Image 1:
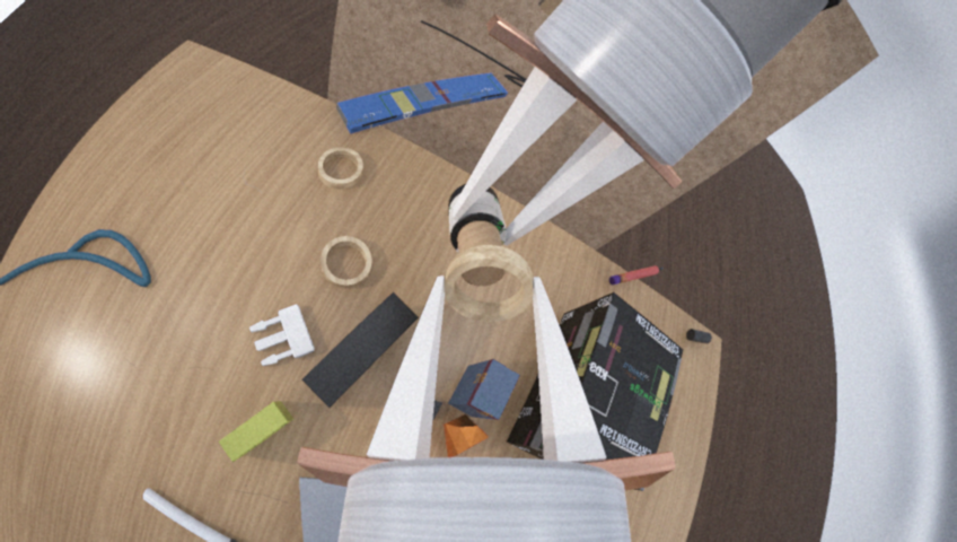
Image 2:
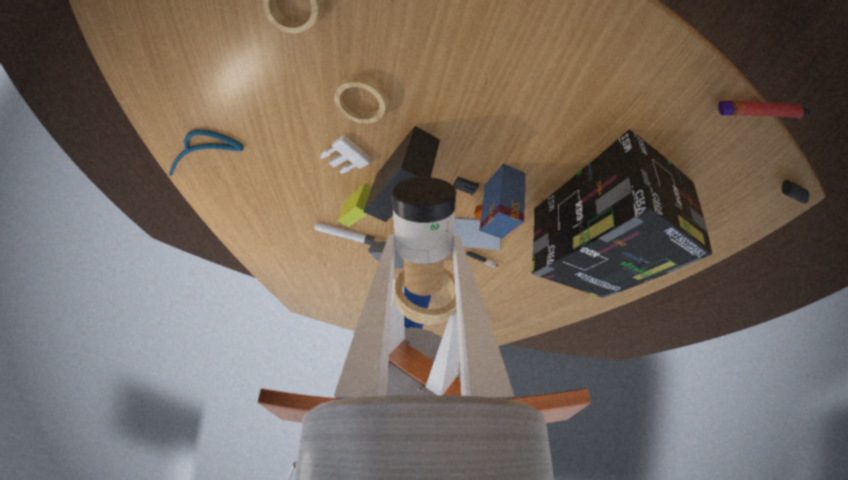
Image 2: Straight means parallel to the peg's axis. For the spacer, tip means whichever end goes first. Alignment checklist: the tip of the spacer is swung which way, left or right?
right
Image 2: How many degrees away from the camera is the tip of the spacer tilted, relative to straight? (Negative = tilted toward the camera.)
-5°
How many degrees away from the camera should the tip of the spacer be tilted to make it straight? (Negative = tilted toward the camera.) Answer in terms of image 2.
5°
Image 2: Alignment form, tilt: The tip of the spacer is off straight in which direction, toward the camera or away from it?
The tip is off straight by 5° toward the camera.
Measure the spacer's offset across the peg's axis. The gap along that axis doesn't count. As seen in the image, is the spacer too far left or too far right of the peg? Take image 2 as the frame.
Too far right
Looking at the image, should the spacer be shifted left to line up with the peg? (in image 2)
Yes
